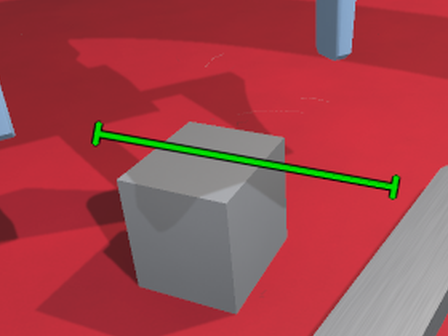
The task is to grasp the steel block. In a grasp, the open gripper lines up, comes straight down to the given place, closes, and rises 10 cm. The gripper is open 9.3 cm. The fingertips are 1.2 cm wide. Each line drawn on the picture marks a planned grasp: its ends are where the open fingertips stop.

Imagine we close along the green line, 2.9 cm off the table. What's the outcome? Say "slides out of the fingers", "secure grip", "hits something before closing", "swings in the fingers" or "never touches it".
secure grip
